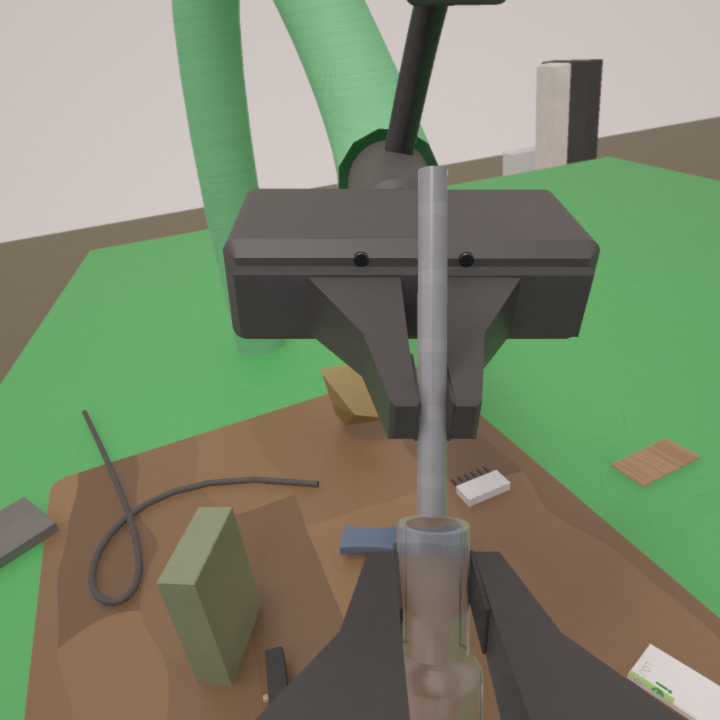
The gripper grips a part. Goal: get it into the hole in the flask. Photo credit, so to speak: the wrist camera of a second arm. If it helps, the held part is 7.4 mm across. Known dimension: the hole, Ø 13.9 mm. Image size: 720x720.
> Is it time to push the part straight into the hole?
Yes. It's lined up and straight, so slide it straight in.
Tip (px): (431, 513)
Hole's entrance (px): (433, 524)
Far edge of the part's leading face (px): (431, 509)
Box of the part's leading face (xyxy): [417, 509, 446, 517]
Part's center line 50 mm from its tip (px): (432, 316)
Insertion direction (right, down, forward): [0.00, 1.00, 0.02]
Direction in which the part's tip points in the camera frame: [0.00, 1.00, 0.02]
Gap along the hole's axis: 2 mm
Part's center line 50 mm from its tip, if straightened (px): (432, 316)
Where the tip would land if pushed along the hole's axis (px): (431, 521)
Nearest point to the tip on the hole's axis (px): (433, 515)
